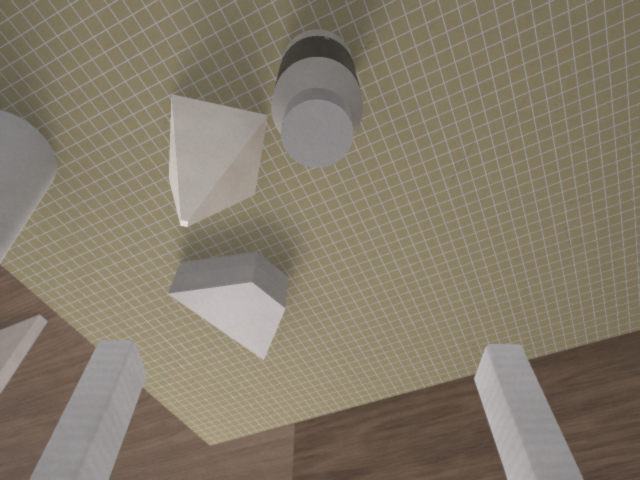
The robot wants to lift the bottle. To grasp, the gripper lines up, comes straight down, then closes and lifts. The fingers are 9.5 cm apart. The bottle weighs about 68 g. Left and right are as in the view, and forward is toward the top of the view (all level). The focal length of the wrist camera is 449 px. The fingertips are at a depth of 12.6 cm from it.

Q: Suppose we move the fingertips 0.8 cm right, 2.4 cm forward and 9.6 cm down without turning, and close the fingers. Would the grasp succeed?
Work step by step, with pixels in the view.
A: Open fingertips: (220, 137) and (445, 141)
Their height above the table: 7.6 cm
Way in: clear.
The fingers overlap it by 1.4 cm from their tips.
Width at the pads: 2.9 cm
Once gripped, the pads press on it about 10° from head-on.
Weight: about 68 g
Center of mass: (317, 92), 0.8 cm horizontally from the middle of where it's gripped
The pads can hold that.
Answer: Yes
